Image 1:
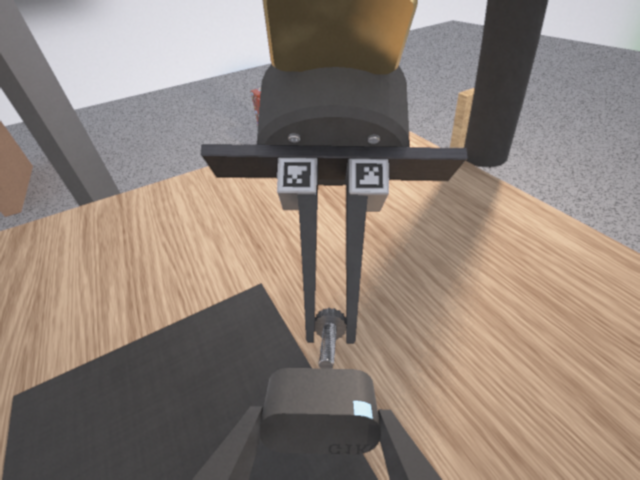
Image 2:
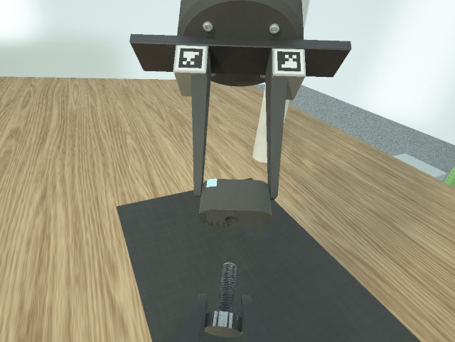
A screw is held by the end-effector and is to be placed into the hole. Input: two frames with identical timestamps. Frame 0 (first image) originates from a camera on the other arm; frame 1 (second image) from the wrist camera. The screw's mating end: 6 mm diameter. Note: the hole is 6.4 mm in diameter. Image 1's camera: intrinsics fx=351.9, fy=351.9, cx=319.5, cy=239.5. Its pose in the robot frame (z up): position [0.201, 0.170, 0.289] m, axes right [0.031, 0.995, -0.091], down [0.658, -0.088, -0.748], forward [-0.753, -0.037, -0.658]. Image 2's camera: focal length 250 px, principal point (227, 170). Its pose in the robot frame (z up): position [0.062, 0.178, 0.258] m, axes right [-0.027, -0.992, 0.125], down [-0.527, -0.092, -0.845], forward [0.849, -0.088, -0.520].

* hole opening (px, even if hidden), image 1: (325, 389)
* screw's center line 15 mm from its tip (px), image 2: (225, 302)
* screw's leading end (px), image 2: (229, 265)
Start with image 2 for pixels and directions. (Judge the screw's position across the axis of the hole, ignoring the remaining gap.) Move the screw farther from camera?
No
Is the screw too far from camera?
Yes
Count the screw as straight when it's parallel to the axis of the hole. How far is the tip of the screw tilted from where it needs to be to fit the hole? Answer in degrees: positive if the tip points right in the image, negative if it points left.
+5°
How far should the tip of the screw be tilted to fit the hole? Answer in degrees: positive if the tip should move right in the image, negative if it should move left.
-5°
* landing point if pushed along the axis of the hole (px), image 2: (230, 227)
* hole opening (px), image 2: (232, 219)
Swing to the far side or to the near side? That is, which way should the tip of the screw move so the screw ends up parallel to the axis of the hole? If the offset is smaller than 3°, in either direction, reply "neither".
near side
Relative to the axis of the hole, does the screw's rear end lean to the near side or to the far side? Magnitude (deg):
6° to the near side
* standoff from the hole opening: 18.5 mm
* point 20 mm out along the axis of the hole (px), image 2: (231, 263)
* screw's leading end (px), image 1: (326, 365)
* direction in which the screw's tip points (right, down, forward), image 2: [0.11, -0.69, 0.71]
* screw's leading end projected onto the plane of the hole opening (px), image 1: (325, 405)
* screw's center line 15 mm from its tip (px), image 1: (329, 337)
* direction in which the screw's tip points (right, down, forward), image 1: [-0.10, 0.48, -0.87]
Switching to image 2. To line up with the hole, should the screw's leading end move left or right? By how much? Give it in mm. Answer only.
0.5 mm right
